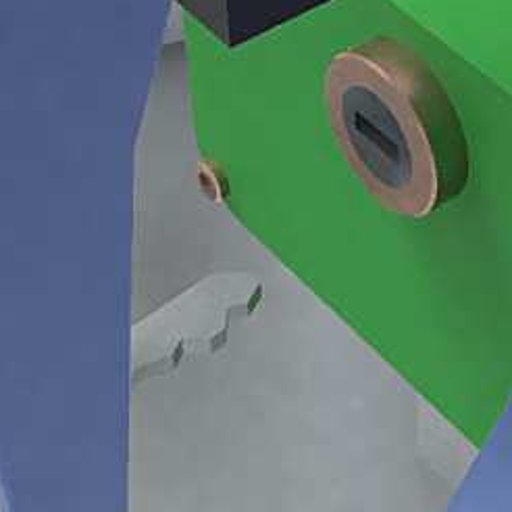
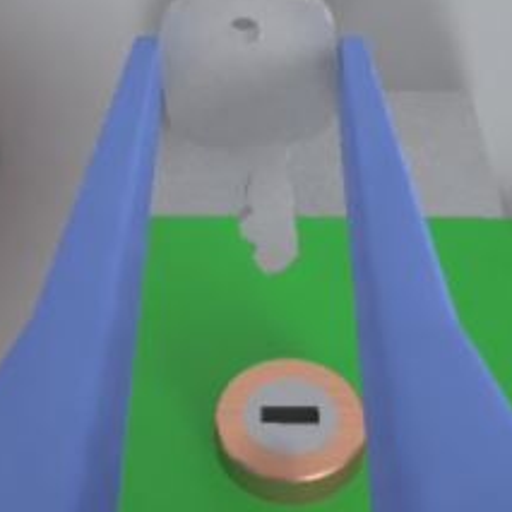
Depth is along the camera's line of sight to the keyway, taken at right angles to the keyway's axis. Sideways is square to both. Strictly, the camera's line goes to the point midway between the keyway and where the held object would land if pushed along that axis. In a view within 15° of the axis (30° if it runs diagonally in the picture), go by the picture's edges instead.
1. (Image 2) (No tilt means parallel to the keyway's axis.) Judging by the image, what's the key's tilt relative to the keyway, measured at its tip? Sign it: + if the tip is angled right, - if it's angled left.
5.3°

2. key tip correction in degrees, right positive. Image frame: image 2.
-5.3

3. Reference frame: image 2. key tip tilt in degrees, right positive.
5.3

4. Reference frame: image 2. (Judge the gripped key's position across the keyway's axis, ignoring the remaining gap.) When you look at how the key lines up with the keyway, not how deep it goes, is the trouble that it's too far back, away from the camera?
Yes

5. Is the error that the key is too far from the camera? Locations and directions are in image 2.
Yes

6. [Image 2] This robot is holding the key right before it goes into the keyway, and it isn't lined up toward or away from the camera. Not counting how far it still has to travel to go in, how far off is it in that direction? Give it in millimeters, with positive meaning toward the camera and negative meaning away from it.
-9.4 mm

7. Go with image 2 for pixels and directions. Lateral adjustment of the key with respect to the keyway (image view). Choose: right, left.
Right
